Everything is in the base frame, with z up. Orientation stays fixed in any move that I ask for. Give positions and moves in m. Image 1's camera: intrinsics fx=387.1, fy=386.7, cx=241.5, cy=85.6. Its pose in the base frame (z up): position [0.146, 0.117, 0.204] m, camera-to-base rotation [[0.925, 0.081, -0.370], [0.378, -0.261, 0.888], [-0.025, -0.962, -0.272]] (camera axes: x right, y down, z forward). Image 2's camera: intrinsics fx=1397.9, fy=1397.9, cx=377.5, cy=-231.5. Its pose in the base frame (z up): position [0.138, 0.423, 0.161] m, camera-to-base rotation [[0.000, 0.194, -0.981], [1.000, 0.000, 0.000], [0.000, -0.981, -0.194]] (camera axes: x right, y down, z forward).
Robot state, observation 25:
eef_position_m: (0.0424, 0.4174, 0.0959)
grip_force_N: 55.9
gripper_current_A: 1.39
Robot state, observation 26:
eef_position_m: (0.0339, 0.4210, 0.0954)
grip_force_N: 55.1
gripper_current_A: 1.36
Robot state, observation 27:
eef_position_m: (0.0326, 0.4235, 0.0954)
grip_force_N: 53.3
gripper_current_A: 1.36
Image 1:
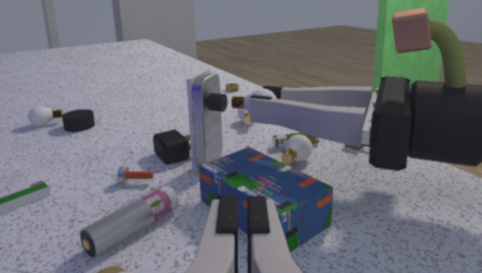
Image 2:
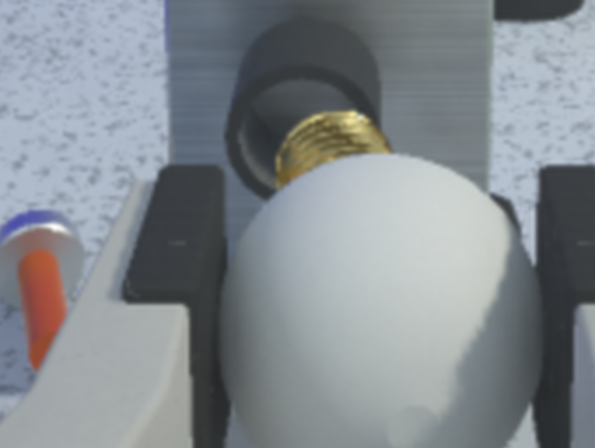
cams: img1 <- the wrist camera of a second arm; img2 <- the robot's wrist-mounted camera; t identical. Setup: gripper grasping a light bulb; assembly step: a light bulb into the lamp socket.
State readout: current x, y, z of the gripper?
(0.0326, 0.4235, 0.0954)
